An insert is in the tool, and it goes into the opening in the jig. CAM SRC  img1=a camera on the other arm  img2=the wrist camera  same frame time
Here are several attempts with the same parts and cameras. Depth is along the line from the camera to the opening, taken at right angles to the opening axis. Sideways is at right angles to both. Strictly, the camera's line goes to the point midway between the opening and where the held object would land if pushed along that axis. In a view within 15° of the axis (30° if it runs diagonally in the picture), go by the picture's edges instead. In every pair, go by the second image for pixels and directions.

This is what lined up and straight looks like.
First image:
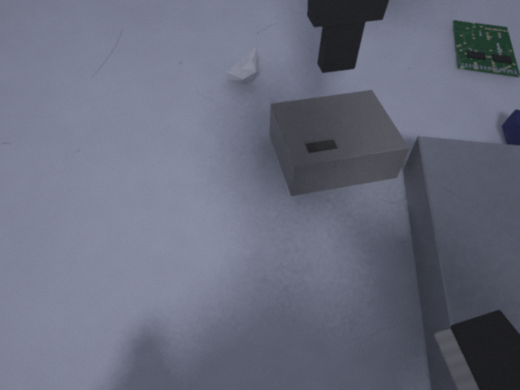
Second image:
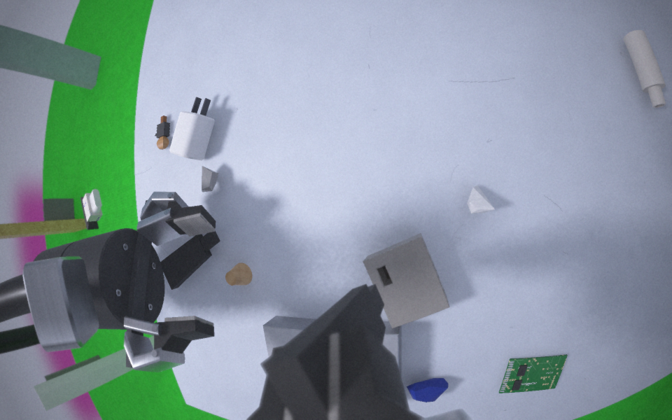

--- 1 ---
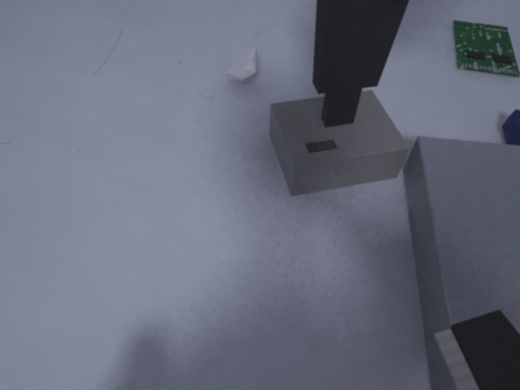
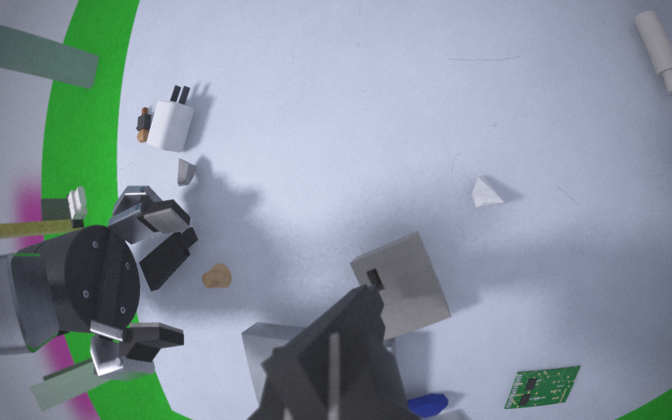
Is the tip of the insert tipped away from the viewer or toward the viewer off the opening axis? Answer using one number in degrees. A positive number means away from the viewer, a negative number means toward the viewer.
0.0
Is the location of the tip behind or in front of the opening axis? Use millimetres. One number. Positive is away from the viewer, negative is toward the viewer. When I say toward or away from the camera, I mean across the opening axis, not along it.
2.9
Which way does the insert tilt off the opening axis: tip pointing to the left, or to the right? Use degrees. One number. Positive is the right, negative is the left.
0.0
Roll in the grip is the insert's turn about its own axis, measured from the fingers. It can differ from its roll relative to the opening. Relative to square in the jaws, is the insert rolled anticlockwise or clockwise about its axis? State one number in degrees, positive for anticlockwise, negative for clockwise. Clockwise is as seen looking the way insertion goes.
0.0
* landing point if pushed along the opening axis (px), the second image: x=378, y=288
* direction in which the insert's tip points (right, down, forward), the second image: [0.29, -0.03, 0.96]
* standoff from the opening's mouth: 11.3 mm

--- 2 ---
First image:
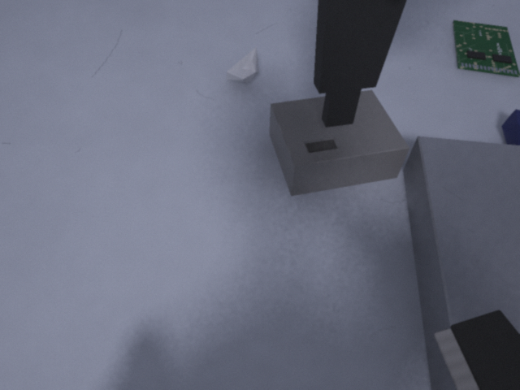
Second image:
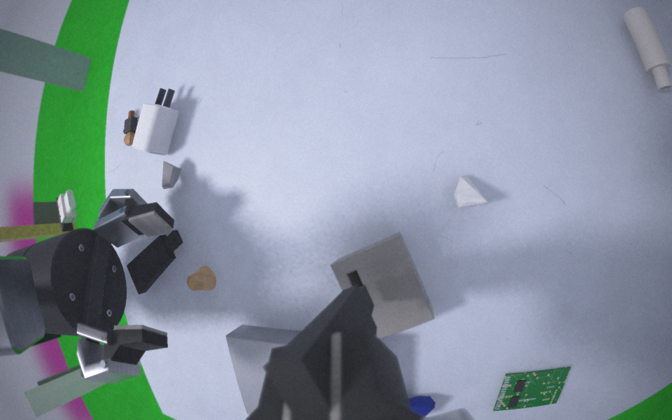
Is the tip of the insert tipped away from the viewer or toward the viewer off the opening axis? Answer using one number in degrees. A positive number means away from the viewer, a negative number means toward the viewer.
1.4
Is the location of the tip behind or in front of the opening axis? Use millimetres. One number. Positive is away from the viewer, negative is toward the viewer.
1.0
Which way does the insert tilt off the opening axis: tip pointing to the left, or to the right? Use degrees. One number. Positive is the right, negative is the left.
-2.0
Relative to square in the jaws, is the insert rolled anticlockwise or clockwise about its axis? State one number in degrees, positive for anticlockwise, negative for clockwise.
0.0
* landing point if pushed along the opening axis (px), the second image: x=367, y=291
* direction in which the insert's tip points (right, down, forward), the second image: [0.22, -0.02, 0.97]
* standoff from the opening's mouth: 7.6 mm

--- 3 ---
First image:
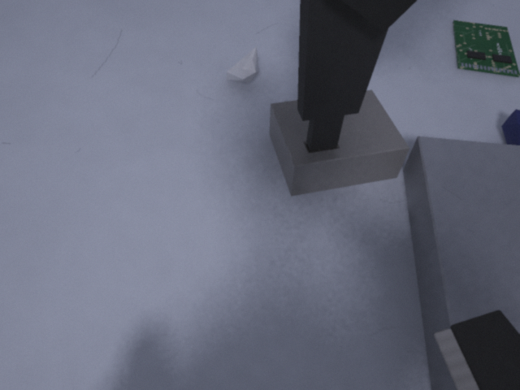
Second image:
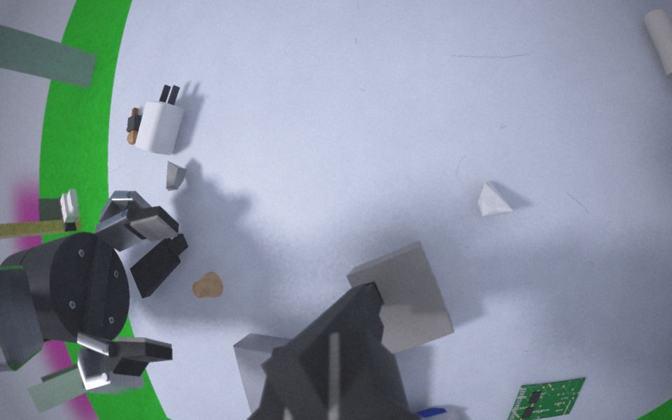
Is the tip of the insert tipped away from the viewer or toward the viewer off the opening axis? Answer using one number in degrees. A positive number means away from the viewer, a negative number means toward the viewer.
0.0
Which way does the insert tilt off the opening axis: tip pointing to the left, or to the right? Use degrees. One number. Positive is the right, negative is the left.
-0.4
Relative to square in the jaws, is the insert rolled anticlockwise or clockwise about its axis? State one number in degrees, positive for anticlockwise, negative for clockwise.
0.0
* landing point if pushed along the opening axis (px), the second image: x=373, y=295
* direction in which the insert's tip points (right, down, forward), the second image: [0.28, -0.04, 0.96]
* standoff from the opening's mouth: 0.2 mm
